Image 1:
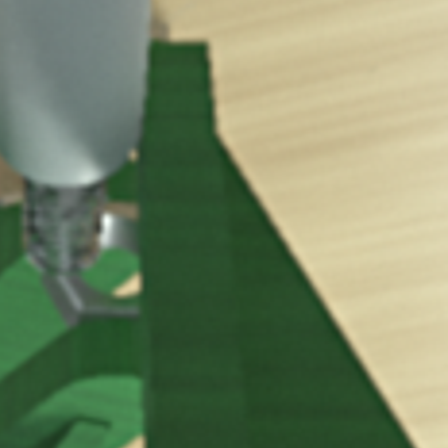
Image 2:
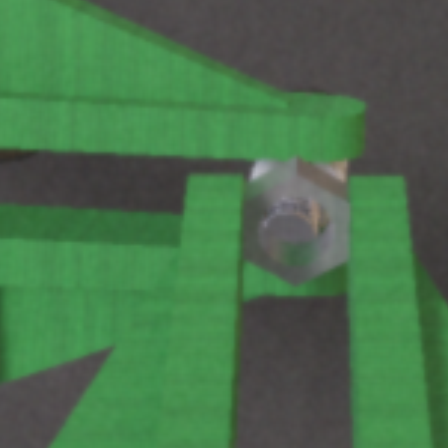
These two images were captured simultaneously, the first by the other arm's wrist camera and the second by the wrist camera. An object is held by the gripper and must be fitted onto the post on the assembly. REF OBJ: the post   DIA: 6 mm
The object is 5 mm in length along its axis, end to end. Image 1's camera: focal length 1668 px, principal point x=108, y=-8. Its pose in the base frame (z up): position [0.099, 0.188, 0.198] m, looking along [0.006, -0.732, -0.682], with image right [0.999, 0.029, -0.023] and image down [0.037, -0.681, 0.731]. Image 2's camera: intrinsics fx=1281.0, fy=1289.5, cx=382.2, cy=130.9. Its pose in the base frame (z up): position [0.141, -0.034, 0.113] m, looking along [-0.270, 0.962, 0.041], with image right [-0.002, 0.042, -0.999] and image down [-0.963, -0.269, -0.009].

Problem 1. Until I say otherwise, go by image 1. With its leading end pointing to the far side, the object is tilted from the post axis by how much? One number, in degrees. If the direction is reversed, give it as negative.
-3

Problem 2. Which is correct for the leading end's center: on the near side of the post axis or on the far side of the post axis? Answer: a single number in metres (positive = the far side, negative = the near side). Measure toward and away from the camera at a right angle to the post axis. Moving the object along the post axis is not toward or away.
+0.0011

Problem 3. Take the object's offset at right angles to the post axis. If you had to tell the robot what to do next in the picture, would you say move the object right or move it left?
I'd say move it left.

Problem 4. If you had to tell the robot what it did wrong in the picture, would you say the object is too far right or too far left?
I'd say it's too far right.
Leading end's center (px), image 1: x=116, y=254
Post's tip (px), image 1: x=63, y=244
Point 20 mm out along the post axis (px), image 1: x=61, y=368
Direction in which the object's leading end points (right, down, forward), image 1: [0.09, -0.60, -0.80]
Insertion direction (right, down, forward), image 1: [0.03, -0.64, -0.76]
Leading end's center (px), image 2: x=296, y=209
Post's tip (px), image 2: x=288, y=239
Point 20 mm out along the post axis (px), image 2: x=272, y=324
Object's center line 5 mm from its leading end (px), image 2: x=296, y=231
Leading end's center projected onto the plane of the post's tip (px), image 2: x=298, y=199
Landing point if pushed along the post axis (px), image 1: x=117, y=234
